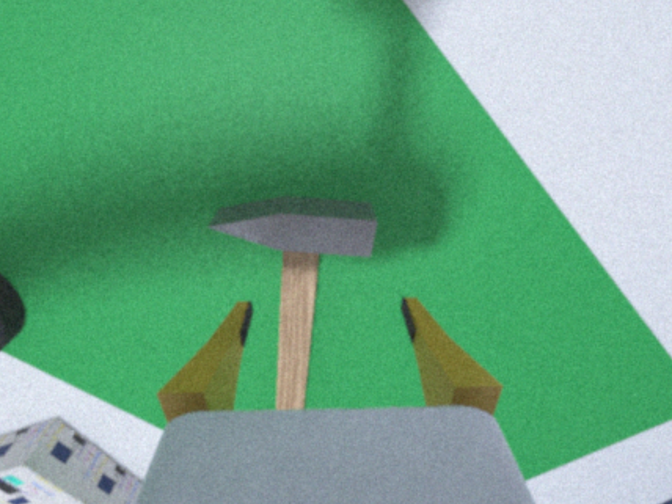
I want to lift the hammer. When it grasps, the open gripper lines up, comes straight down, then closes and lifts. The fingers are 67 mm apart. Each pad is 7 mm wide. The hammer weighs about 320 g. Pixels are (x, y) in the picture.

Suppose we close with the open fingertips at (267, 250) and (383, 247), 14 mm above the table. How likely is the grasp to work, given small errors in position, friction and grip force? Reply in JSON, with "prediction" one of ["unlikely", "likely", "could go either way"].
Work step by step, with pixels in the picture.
Way in: clear.
The fingers overlap it by 9 mm from their tips.
Width at the pads: 49 mm
Once gripped, the pads press on it about 5° from head-on.
Weight: about 320 g
Center of mass: (306, 247), 16 mm horizontally from the middle of where it's gripped
The pads can hold that.
Answer: {"prediction": "likely"}
